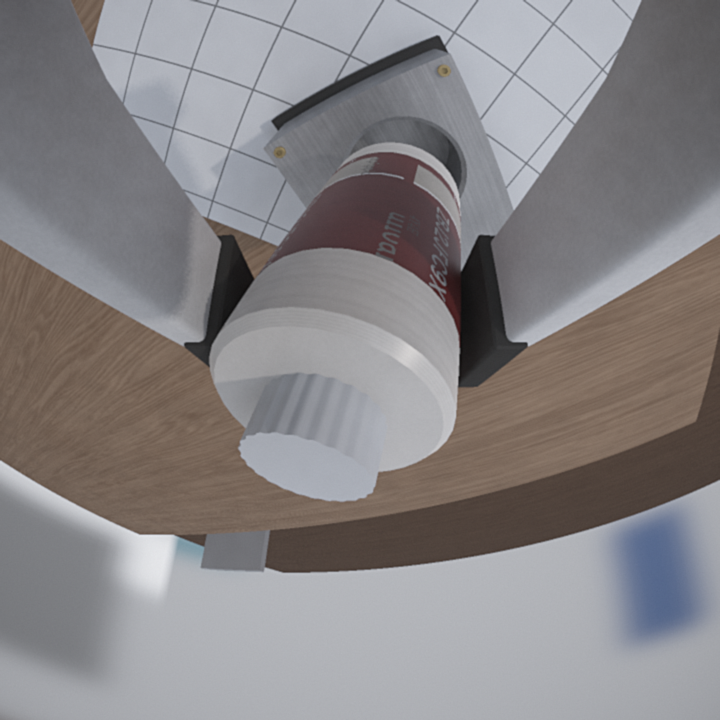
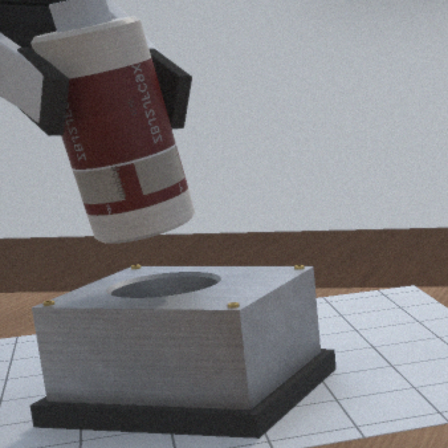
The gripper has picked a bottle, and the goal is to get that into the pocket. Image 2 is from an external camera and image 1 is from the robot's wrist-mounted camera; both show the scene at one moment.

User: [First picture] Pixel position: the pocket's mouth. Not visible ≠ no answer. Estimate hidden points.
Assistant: (404, 176)
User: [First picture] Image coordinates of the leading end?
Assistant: (394, 203)
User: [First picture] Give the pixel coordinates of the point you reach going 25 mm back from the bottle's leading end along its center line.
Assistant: (383, 233)
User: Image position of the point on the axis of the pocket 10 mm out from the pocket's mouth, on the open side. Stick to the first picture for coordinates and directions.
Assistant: (406, 184)
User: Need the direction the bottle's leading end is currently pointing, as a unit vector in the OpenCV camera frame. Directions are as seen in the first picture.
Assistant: [0.21, -0.71, 0.67]
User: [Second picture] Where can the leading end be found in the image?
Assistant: (146, 227)
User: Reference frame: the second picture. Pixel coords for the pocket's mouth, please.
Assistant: (164, 284)
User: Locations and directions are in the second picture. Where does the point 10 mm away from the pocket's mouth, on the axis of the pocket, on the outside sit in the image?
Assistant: (161, 264)
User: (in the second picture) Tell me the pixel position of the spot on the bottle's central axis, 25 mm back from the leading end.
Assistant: (131, 177)
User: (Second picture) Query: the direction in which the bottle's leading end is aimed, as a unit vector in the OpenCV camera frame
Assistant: [0.19, 0.91, 0.36]
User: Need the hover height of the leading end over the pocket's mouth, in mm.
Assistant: 29.3 mm
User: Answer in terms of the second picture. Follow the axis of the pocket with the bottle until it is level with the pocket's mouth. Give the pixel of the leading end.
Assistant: (154, 286)
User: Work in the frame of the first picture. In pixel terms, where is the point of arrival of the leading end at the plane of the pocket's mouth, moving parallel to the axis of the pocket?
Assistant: (391, 175)
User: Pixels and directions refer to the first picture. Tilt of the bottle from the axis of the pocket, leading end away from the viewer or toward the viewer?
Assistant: Away
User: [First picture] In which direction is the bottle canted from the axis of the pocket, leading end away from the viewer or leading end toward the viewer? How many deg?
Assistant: Away, 3 degrees
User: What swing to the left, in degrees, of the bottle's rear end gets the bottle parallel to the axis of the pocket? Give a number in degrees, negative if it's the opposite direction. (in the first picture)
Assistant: -9
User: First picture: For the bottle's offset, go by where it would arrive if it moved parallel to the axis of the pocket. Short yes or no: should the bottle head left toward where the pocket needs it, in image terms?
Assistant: No
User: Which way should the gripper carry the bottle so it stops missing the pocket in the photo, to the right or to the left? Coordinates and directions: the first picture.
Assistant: It should carry it to the right.
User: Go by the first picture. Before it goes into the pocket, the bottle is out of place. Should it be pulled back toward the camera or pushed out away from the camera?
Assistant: Pushed out
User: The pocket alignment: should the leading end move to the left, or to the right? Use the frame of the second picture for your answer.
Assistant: Right
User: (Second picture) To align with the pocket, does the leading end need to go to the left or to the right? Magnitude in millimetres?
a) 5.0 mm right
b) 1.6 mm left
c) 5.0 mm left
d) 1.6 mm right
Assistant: a
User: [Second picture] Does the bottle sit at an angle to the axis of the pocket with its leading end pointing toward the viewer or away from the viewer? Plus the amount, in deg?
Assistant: Away, 4 degrees
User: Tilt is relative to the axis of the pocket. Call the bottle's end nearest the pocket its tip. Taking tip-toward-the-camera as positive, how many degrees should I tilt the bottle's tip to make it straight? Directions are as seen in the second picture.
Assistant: 4 degrees
